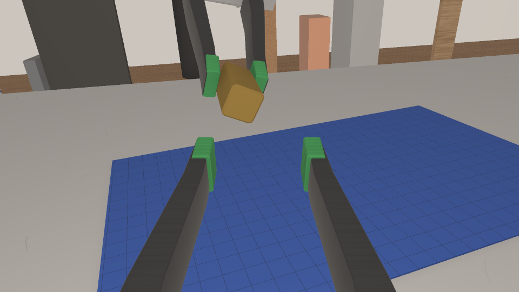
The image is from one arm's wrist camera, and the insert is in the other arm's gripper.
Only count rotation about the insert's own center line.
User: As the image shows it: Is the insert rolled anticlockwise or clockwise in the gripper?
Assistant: clockwise
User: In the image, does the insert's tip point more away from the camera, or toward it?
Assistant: toward
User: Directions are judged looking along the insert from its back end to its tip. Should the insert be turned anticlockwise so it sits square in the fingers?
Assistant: no
